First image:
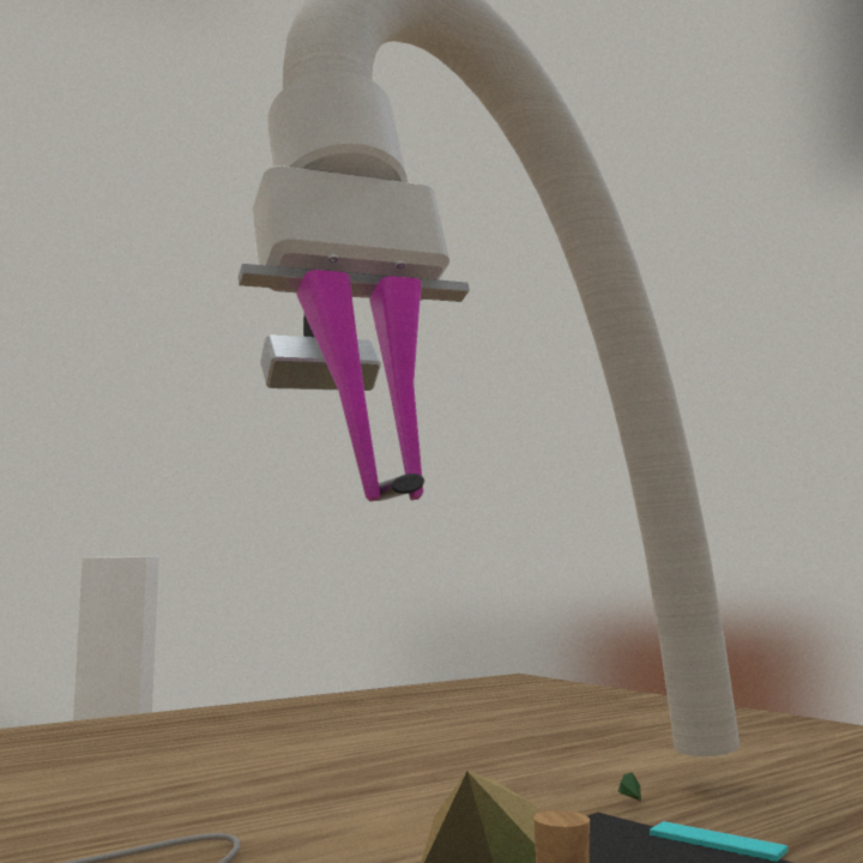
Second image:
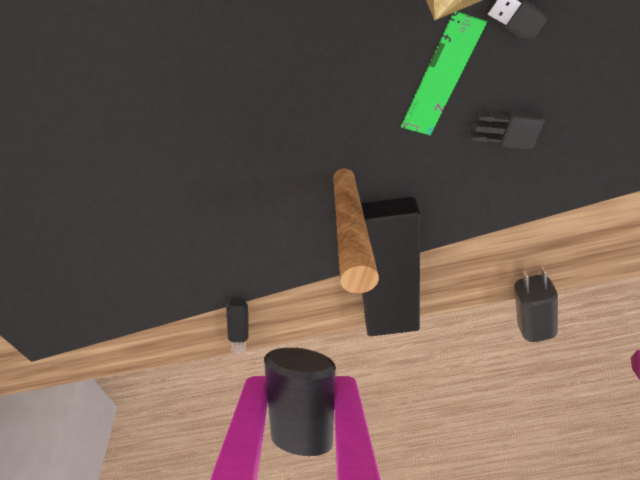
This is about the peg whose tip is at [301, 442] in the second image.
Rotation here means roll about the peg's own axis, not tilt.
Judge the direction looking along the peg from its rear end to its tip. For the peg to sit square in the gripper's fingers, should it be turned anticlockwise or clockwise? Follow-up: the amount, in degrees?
12 degrees anticlockwise

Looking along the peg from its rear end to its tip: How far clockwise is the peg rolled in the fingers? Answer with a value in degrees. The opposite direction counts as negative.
12
